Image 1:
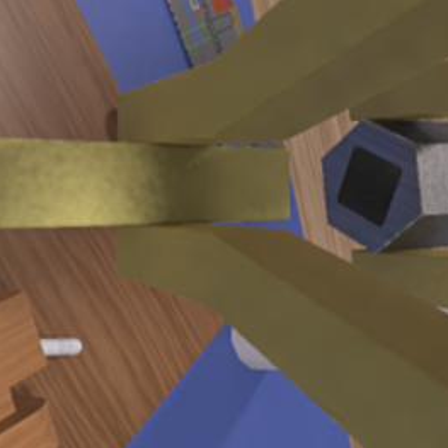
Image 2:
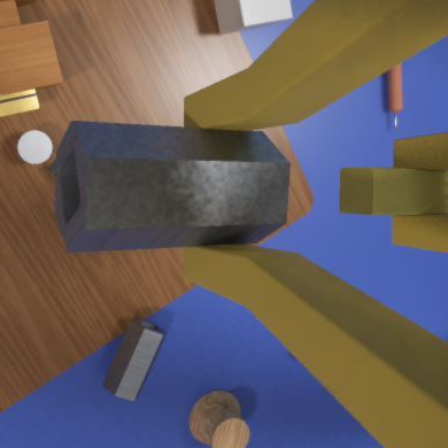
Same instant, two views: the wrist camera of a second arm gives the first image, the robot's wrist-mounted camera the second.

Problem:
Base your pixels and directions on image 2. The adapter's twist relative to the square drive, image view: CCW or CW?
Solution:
CCW
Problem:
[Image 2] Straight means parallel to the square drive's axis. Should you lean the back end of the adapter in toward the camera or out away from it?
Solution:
toward
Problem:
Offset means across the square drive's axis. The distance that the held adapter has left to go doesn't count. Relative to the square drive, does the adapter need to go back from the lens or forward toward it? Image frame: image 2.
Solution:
Forward toward the lens, 1.5 mm.
